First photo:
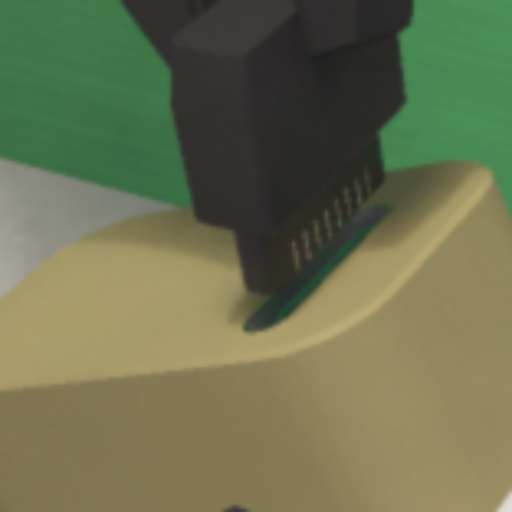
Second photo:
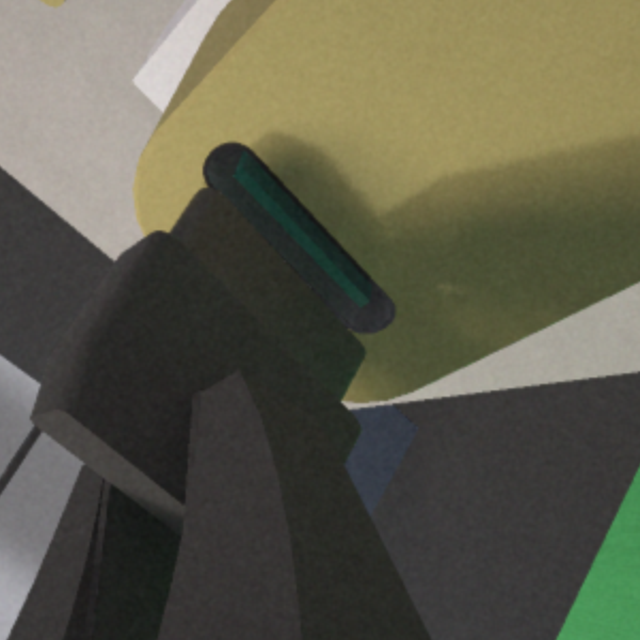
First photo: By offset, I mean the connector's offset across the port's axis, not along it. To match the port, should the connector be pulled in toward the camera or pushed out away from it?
Pushed out
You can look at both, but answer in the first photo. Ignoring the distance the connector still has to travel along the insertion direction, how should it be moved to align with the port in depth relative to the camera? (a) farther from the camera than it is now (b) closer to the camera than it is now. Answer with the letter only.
a
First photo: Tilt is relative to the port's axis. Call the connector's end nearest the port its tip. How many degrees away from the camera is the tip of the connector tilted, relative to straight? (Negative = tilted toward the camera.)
15.5°
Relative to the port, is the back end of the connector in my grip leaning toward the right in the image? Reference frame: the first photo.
Yes
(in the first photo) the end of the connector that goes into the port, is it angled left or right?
left
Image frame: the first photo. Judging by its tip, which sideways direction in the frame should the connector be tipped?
Right
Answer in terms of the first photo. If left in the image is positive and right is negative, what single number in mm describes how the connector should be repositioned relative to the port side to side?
+1.4 mm
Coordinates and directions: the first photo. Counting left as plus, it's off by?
-1.4 mm
